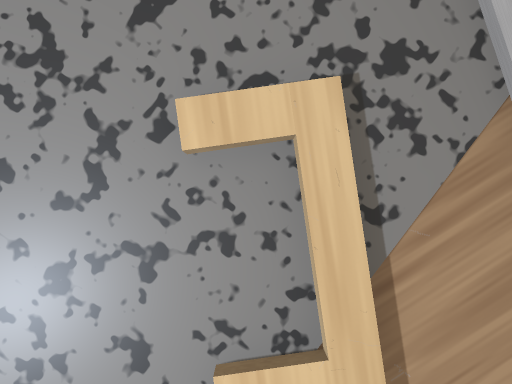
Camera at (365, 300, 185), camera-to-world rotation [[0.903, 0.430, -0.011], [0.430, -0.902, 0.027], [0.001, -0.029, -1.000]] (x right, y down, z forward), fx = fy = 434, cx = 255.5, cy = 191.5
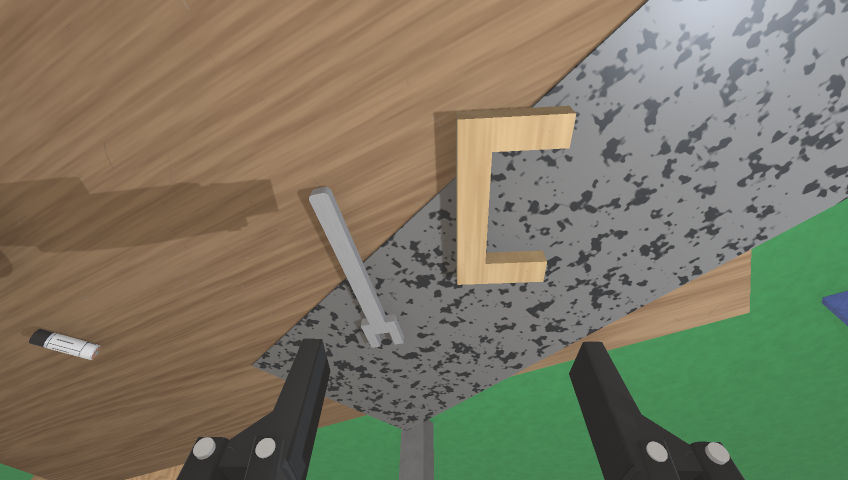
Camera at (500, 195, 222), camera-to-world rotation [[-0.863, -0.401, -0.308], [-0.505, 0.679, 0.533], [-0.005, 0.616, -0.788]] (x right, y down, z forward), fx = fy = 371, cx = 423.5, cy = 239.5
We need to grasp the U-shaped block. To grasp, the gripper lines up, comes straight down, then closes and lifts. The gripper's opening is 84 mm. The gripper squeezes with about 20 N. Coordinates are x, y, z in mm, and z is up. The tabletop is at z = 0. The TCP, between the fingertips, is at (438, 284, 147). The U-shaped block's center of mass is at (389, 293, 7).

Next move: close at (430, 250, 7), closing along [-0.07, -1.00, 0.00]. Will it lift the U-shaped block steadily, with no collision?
No.
